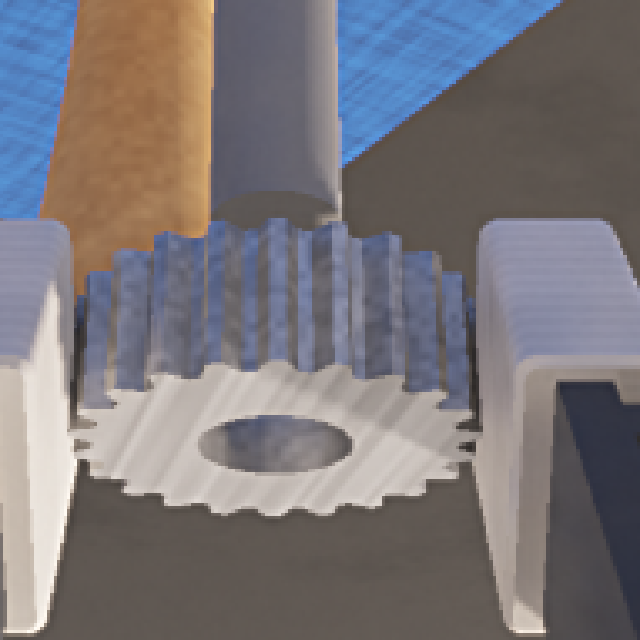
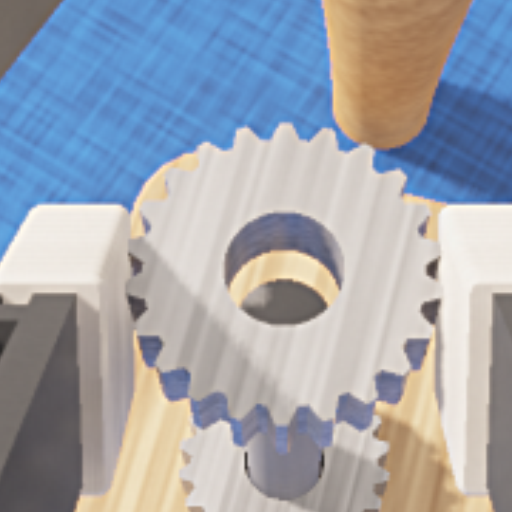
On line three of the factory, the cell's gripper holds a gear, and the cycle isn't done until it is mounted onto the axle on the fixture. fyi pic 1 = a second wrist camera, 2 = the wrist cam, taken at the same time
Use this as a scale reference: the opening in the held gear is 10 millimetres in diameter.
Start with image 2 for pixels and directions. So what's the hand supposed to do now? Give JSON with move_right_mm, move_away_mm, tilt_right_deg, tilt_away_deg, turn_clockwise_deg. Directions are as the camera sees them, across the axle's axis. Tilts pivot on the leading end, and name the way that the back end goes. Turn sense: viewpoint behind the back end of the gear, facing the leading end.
{"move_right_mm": 0.0, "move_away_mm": 0.3, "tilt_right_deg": 0, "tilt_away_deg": 0, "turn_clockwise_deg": 0}
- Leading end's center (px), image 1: [275, 312]
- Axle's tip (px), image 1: [275, 223]
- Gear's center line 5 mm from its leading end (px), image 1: [275, 382]
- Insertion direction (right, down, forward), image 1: [0.00, -0.84, 0.54]
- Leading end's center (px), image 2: [283, 304]
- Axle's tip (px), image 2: [284, 325]
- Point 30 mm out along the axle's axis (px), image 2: [283, 200]
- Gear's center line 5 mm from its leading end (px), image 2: [284, 285]
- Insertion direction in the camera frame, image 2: [0.00, 0.40, 0.92]
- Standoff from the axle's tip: 6.8 mm
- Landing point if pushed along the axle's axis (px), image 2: [284, 328]
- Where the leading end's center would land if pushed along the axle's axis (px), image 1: [275, 221]
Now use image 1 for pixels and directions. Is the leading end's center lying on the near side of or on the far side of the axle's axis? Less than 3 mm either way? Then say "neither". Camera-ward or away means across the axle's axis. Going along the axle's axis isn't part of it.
neither
